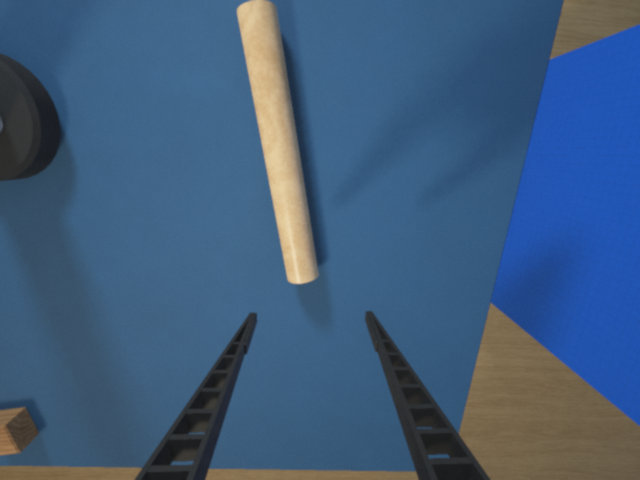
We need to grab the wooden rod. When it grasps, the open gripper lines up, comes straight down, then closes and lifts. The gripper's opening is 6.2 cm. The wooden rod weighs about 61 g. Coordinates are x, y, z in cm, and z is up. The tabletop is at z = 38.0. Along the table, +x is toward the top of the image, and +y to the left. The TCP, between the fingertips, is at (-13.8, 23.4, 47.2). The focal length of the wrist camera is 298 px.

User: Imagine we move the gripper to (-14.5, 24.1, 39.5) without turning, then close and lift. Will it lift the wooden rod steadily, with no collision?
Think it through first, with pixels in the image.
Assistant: Open fingertips: (265, 275) and (340, 274)
Their height above the table: 1.5 cm
Way in: clear.
The fingers overlap it by 1.1 cm from their tips.
Width at the pads: 2.6 cm
Once gripped, the pads press on it about 5° from head-on.
Weight: about 61 g
Center of mass: (282, 159), 9.4 cm horizontally from the middle of where it's gripped
The pads can hold that.
Answer: Yes.
